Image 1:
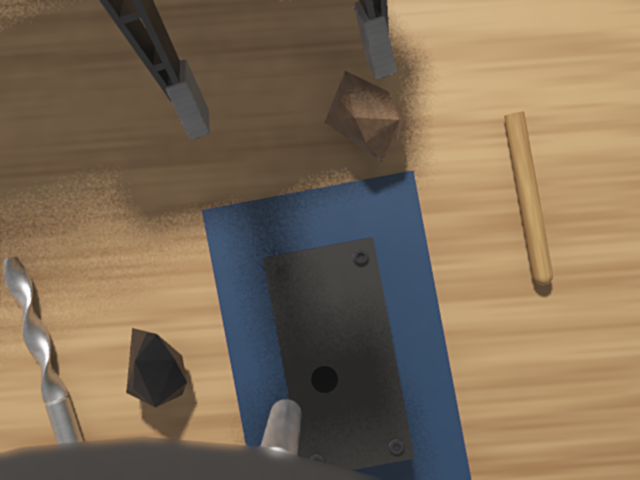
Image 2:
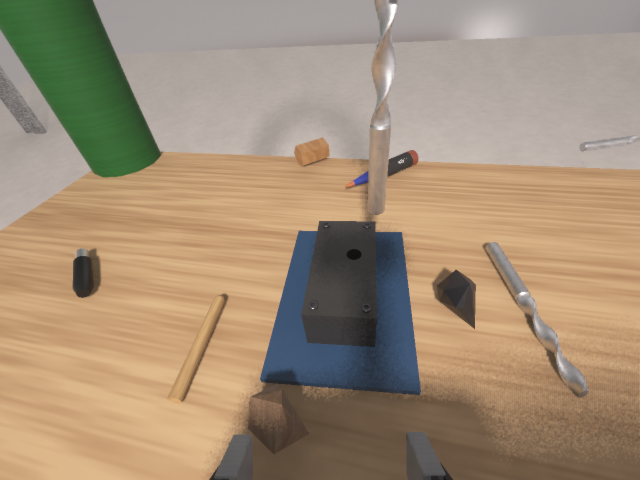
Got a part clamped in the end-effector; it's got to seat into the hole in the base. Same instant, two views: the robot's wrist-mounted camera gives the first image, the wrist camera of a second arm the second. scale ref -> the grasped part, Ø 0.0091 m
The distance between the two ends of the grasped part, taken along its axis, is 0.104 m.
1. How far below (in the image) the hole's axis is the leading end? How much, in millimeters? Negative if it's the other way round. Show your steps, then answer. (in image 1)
Leading end at (286, 414), hole at (324, 379)
Gap along the axis ≈ 32.0 mm
Pushed straight in, it lands at (290, 389)
Its miss has a component of 9.7 px toward the bottom of the picture
Scale that way ≈ 2.92 px/mm
Offset = 9.7 / 2.92 = 3.3 mm
So: +3.3
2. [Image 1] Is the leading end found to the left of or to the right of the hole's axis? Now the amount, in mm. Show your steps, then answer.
Leading end at (286, 414), hole at (324, 379)
Gap along the axis ≈ 32.0 mm
Pushed straight in, it lands at (290, 389)
Its miss has a component of 33.7 px to the left
Scale that way ≈ 2.92 px/mm
Offset = 33.7 / 2.92 = 11.5 mm
So: Left, 11.5 mm
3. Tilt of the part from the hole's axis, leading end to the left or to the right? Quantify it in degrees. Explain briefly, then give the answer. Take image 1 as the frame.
Leading end at (286, 414)
30 mm back along its center line: (279, 446)
If it were straight, that would be at (279, 446)
The difference has a component of 0.0 px to the left
At about 4.04 px/mm, that's 0.0 / 4.04 = 0.0 mm
Its back end leans asin(0.0 / 30) = 0° that way
So: 0°
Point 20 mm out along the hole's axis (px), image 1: (325, 393)
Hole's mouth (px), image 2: (354, 254)
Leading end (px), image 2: (376, 210)
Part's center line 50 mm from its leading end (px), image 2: (380, 115)
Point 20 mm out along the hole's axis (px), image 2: (353, 229)
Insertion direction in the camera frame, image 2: [0.07, 0.73, 0.68]
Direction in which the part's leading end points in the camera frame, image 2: [0.07, 0.73, 0.68]
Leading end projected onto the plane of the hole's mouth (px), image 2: (373, 253)
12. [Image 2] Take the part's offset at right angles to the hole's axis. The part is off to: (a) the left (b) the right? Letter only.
b
